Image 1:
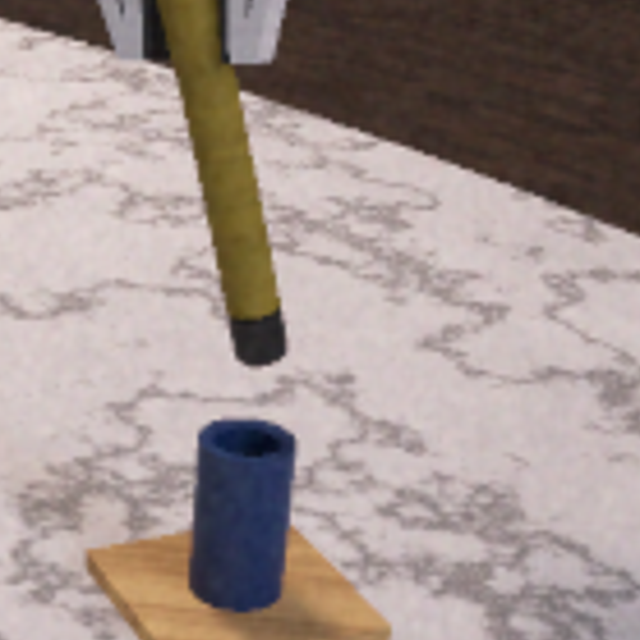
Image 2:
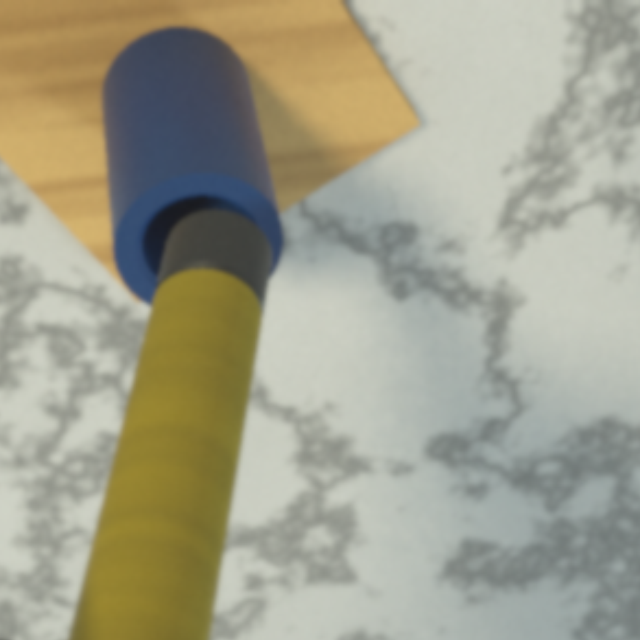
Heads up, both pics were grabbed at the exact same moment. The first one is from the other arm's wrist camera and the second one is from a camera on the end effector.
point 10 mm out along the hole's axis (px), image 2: (208, 314)
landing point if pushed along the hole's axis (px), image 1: (258, 419)
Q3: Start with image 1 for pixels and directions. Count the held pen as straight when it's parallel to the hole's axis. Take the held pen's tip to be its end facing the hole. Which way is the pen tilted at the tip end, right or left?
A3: Right
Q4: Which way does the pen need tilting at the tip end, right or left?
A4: Left
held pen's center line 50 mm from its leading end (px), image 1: (200, 55)
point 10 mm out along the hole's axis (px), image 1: (251, 382)
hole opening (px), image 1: (247, 439)
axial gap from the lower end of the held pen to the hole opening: 10.9 mm
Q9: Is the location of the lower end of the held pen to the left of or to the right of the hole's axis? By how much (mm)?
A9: right, 1.6 mm
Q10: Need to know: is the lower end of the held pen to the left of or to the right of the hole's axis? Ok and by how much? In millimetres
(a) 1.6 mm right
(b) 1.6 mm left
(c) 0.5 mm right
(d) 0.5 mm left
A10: a
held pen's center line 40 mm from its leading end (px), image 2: (142, 623)
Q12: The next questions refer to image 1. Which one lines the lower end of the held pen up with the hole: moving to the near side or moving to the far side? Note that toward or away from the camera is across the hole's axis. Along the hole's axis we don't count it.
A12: near side
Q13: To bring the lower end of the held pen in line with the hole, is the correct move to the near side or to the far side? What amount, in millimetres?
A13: near side, 7.6 mm
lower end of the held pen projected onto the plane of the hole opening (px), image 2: (208, 175)
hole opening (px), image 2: (198, 247)
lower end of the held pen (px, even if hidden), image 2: (220, 247)
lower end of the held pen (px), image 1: (262, 358)
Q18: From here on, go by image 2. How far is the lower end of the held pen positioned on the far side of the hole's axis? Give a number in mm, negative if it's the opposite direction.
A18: -7.5
